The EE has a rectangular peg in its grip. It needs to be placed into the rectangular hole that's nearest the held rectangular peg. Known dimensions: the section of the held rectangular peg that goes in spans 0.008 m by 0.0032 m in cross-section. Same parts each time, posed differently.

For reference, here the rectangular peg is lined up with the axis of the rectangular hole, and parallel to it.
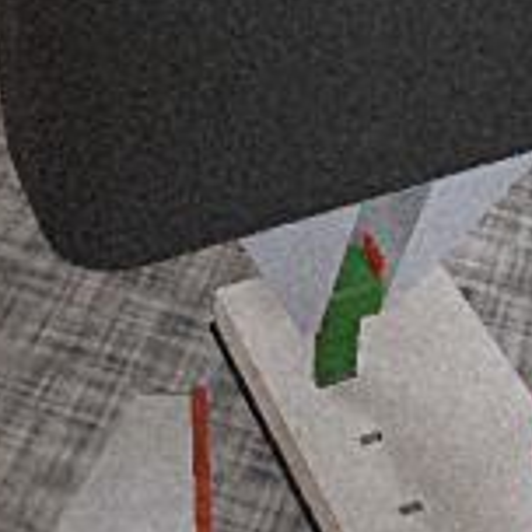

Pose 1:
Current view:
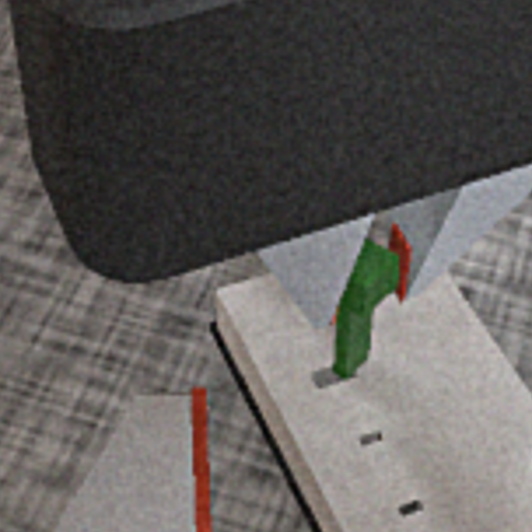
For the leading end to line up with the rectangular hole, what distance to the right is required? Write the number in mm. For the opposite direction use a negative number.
-3.2
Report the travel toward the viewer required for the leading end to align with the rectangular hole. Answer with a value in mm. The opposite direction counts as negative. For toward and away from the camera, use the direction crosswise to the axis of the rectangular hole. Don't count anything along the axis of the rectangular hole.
1.7
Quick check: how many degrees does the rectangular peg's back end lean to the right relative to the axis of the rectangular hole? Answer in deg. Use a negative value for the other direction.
-1
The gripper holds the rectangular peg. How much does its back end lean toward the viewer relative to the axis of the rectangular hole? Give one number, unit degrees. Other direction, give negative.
-5
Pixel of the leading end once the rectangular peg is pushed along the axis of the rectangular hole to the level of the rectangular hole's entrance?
(350, 369)

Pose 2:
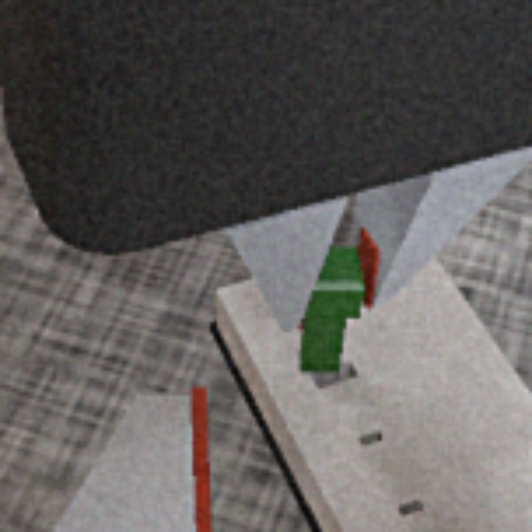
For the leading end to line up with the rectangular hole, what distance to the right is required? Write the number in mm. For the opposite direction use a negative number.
3.2
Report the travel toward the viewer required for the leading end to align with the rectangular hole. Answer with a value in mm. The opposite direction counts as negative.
1.5
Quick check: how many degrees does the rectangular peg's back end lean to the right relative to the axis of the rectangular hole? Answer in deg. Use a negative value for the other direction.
2
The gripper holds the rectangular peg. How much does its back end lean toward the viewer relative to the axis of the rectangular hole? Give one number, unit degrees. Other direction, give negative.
-1
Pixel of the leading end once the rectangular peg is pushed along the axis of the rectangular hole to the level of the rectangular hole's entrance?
(319, 367)
